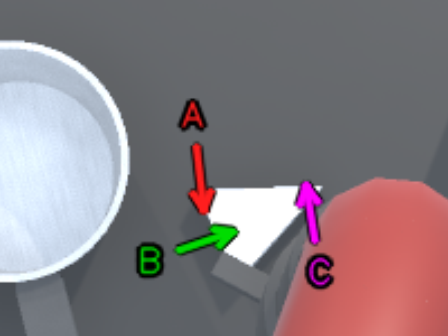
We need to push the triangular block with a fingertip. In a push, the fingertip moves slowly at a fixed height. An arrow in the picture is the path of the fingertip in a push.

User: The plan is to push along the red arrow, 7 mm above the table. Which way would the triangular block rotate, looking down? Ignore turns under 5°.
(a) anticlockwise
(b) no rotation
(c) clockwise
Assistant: a
